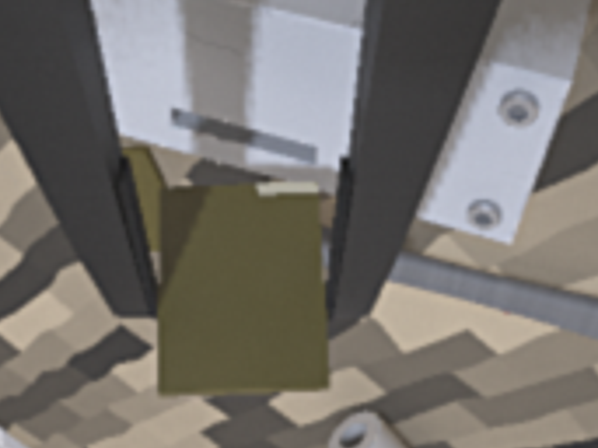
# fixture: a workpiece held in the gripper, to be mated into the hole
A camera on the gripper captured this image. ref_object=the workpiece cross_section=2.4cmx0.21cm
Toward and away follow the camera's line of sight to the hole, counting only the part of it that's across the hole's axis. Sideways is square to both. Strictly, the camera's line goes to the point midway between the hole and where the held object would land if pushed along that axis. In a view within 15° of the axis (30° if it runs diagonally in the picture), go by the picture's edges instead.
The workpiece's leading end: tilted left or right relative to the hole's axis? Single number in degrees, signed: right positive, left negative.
-28.0

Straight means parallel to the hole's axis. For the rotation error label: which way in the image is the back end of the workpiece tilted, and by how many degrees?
Right, 28.0°

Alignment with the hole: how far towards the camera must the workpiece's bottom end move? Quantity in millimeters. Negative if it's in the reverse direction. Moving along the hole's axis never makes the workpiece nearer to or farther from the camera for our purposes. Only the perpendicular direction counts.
-4

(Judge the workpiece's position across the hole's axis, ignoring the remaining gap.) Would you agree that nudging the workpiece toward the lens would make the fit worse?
Yes

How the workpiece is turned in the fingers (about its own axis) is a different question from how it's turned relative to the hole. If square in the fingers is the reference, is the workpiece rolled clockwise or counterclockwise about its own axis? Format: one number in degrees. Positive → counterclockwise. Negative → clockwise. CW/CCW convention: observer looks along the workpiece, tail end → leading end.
0.5

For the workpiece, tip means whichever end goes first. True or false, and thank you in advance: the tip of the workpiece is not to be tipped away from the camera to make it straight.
False

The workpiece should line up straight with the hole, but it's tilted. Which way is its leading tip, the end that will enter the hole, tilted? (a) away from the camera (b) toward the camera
b

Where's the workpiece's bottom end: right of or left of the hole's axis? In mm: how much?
4 mm right

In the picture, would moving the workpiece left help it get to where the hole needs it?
Yes
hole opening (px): [242, 136]
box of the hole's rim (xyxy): [170, 108, 317, 165]
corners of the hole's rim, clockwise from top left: [170, 108], [317, 148], [315, 165], [171, 125]
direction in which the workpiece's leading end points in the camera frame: [-0.04, -0.94, 0.34]
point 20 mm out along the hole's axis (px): [194, 216]

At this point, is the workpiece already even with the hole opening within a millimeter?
no
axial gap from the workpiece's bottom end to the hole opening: 14 mm
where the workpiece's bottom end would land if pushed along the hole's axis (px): [270, 131]
